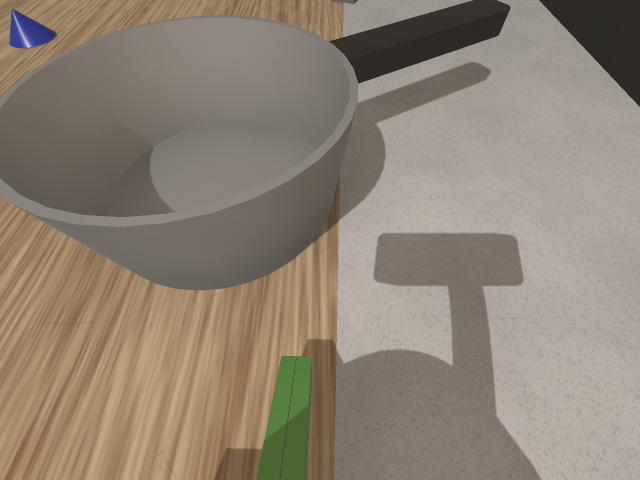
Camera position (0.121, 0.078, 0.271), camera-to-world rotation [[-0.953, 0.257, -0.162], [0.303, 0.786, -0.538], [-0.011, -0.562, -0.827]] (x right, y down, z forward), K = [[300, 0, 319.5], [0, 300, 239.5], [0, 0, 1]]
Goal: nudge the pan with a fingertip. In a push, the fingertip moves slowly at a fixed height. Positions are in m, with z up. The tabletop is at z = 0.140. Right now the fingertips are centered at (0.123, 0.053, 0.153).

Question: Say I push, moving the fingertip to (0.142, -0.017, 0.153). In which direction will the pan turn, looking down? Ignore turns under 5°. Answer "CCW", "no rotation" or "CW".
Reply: CW
